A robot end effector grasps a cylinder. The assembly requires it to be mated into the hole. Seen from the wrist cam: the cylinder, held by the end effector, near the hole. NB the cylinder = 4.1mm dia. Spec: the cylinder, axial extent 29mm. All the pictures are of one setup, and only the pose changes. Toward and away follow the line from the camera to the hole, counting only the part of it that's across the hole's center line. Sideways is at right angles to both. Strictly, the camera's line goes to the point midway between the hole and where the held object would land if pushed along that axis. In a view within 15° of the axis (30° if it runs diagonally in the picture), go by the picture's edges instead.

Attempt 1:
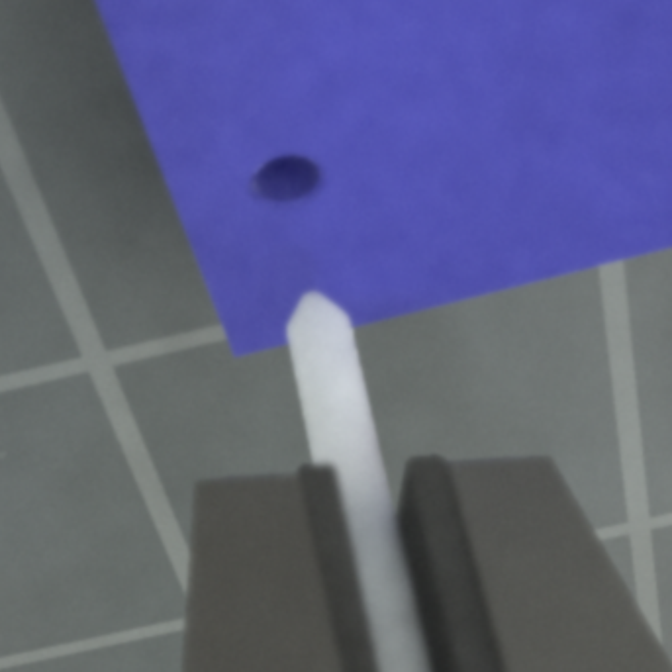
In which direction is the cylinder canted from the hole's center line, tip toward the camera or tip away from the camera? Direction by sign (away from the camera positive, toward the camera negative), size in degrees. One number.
0.0
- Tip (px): (312, 299)
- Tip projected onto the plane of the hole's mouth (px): (287, 182)

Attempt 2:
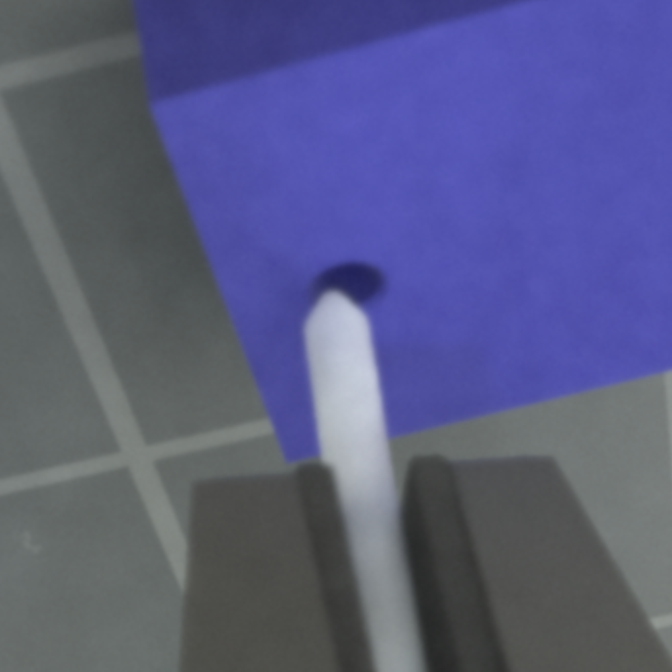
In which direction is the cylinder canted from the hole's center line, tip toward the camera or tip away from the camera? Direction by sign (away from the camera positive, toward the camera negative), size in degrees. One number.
0.9
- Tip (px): (332, 298)
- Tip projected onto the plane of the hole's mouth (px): (331, 296)

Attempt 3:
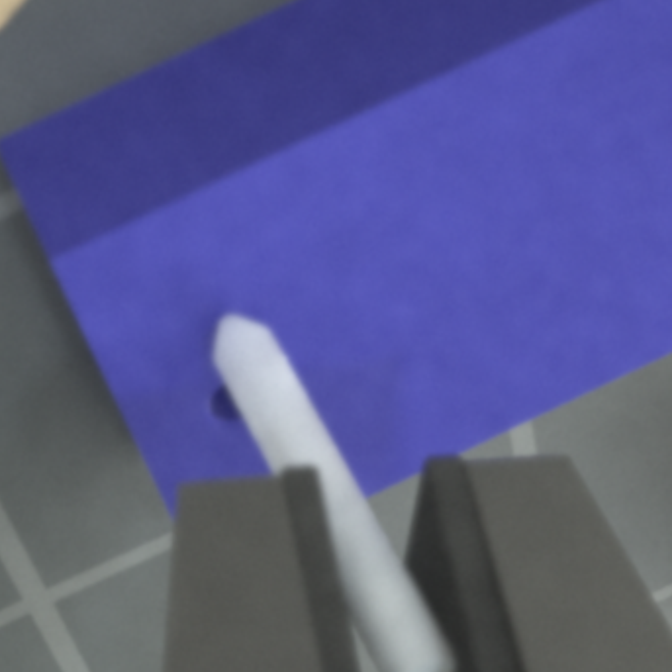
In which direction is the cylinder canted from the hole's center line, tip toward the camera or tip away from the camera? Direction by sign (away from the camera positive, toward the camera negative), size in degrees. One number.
0.0
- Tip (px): (229, 322)
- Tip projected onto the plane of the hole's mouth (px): (228, 321)

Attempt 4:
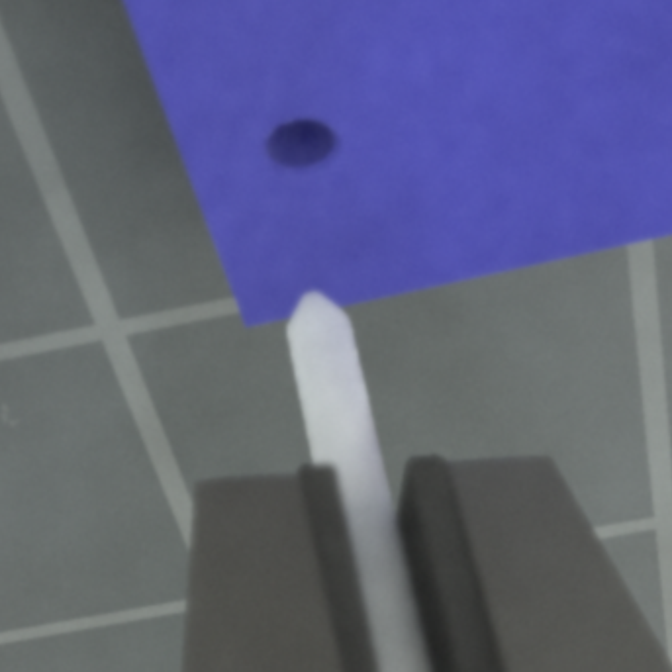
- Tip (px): (312, 299)
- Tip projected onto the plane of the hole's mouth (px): (295, 189)

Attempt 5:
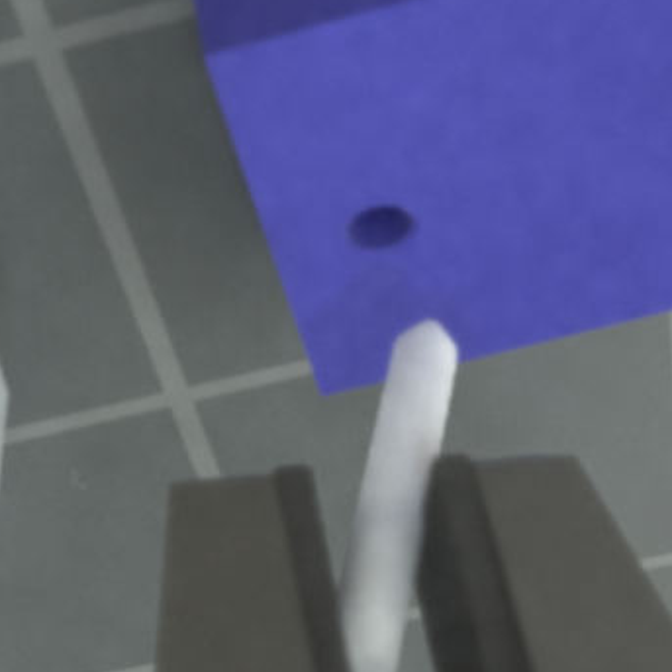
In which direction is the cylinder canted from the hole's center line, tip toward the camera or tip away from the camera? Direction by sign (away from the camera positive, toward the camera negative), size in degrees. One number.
13.3
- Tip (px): (430, 328)
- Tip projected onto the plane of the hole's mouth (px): (395, 198)

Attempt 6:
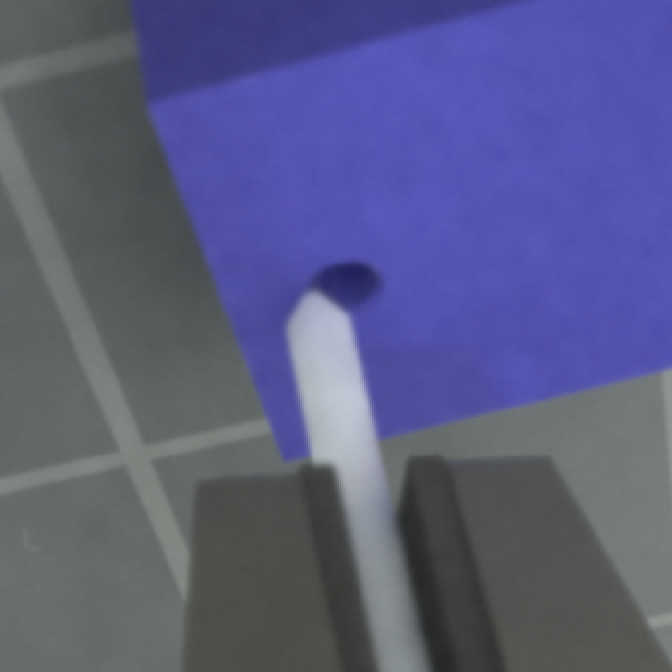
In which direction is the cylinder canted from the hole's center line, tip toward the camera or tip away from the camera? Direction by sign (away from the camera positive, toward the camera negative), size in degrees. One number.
0.0
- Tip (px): (312, 299)
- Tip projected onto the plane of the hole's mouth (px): (311, 295)
